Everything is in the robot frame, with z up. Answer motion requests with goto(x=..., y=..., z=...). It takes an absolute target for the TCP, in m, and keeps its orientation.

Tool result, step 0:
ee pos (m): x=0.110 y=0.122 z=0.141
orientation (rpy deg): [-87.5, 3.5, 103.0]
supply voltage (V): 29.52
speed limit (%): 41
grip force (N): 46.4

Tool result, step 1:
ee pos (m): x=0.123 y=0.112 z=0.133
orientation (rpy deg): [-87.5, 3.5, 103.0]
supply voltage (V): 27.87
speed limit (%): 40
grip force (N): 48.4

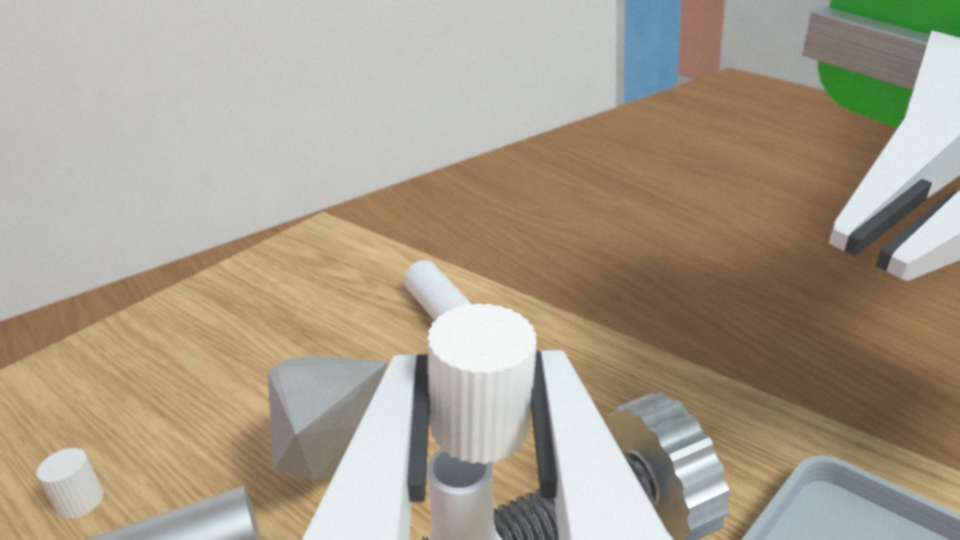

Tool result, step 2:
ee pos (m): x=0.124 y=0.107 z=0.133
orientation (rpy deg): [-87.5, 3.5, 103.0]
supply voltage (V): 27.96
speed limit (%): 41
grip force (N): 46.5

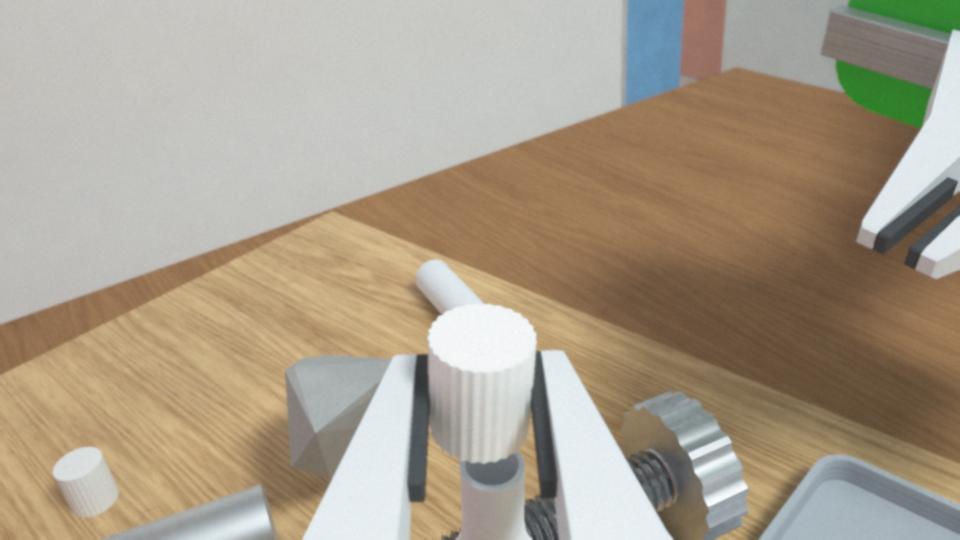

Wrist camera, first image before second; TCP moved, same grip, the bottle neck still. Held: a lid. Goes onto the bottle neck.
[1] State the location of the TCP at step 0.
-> x=0.110 y=0.122 z=0.141
